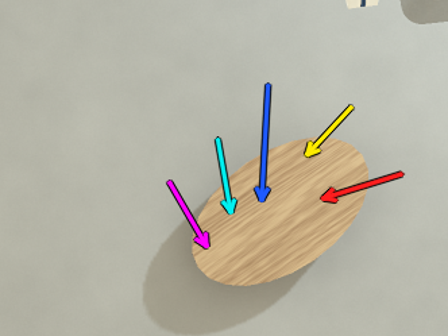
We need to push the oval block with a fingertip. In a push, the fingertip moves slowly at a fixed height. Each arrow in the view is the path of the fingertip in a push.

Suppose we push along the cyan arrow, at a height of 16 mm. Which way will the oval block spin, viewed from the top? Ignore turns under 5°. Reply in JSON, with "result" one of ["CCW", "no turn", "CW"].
{"result": "CCW"}
